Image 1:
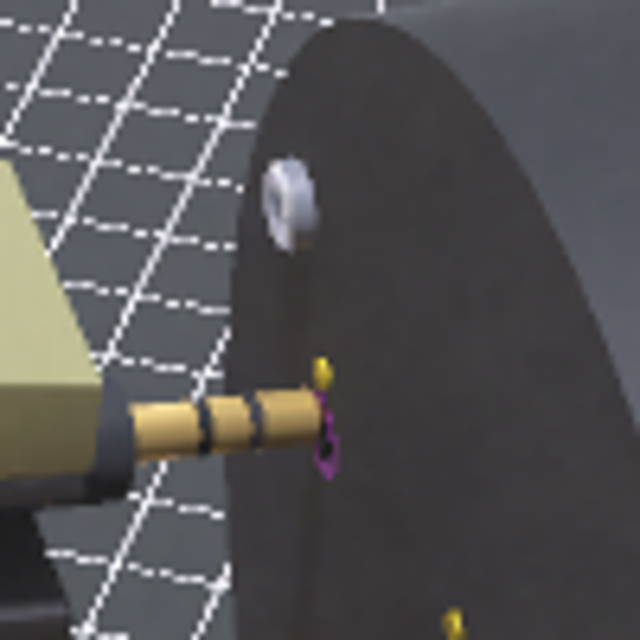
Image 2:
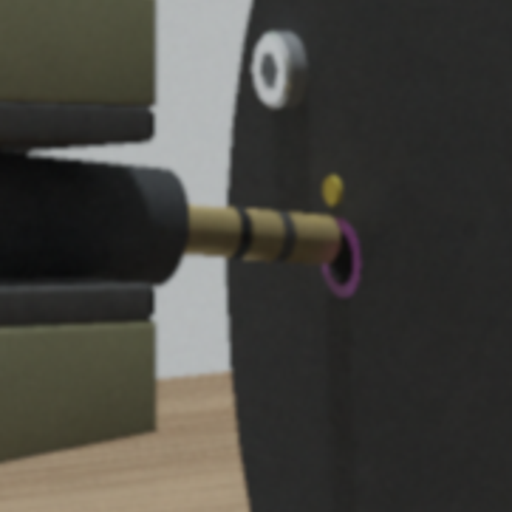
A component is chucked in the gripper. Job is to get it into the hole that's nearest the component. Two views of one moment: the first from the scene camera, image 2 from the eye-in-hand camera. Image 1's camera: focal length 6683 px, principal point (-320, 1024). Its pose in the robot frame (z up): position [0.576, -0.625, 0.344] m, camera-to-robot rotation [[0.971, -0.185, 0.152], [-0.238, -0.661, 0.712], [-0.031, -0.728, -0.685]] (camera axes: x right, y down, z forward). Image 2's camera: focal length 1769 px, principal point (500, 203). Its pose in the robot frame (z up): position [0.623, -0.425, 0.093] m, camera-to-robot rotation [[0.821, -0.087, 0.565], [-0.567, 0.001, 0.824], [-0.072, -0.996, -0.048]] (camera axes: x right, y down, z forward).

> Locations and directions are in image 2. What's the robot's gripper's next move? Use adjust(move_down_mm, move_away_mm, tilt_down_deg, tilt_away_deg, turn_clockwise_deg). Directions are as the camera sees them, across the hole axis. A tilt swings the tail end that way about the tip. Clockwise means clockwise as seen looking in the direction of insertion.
adjust(1.3, -0.4, 9, 7, 0)
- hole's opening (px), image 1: (322, 434)
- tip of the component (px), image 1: (314, 415)
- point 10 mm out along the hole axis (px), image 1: (168, 462)
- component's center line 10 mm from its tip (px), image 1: (168, 431)
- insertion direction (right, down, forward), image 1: [0.97, -0.19, 0.15]
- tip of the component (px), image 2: (331, 241)
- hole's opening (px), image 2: (340, 257)
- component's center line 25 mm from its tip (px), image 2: (4, 214)
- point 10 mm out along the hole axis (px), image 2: (213, 272)
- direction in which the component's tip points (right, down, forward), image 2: [0.76, 0.08, 0.65]
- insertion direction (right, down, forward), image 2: [0.82, -0.09, 0.56]
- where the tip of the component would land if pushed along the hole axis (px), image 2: (335, 240)
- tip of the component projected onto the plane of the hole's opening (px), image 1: (320, 414)
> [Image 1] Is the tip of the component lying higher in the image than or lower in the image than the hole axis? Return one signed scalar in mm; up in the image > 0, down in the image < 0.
1.3
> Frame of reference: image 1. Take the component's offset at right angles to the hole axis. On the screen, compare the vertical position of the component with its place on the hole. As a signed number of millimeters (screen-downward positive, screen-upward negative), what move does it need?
+1.3 mm
